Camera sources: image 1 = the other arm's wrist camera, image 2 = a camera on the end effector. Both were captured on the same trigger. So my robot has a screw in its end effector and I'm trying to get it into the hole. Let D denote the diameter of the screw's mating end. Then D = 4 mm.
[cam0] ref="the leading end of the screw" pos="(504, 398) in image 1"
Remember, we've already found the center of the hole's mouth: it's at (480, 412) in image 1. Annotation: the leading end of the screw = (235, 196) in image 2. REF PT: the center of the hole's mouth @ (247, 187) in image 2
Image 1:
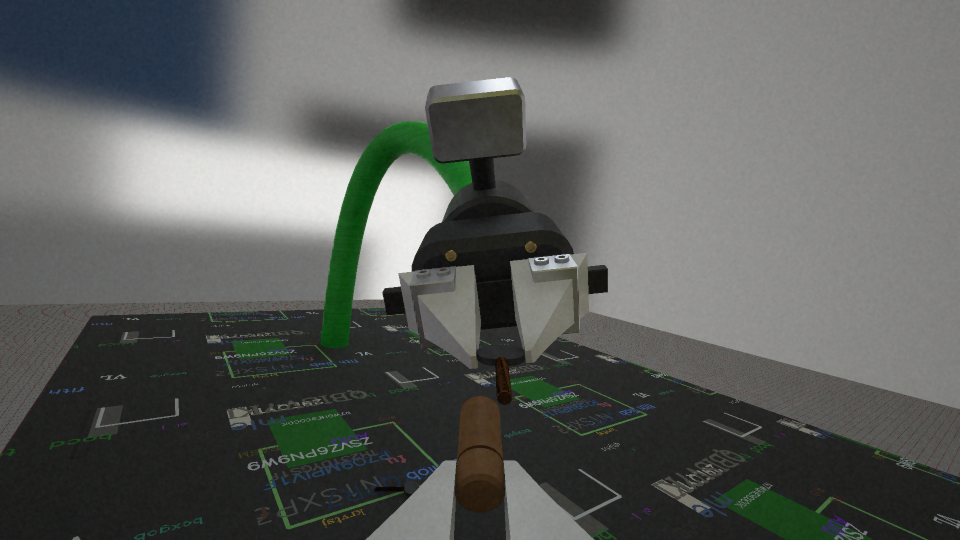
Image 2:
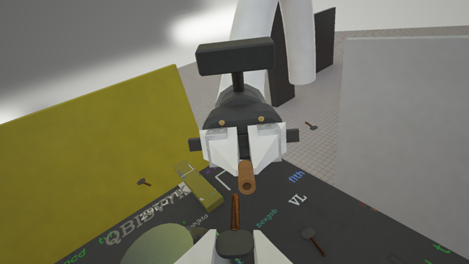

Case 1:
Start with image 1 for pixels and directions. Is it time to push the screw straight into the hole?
Not yet. Tilt the screw's back end 7° closer to the camera, pivoting on its tip. Shift the screw 6 mm left and 1 mm closer to the camera. Then push it straight in.
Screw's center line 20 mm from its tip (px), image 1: (501, 364)
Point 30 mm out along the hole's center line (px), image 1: (480, 349)
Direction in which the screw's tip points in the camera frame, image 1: [-0.01, 0.22, -0.98]
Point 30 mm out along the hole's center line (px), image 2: (250, 229)
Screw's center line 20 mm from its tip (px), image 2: (234, 229)
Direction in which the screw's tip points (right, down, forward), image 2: [0.02, -0.42, 0.91]
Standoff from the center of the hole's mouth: 6 mm
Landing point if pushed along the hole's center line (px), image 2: (235, 188)
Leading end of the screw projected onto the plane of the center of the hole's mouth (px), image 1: (505, 414)
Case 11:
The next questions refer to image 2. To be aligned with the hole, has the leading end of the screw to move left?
No
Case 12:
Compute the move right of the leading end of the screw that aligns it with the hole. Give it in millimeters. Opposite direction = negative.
6
